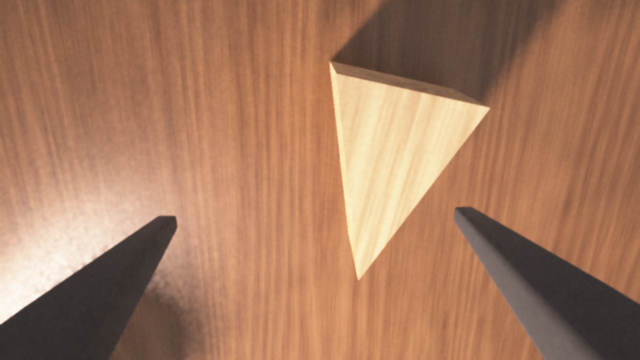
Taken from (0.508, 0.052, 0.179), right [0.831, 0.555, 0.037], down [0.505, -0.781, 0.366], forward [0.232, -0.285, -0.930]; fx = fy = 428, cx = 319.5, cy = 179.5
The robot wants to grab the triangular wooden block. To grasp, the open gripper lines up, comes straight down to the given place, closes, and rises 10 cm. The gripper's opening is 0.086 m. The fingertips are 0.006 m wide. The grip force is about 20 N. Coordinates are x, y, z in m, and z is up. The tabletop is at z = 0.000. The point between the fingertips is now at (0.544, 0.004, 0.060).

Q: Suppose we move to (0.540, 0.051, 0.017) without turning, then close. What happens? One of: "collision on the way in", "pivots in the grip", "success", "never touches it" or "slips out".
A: slips out
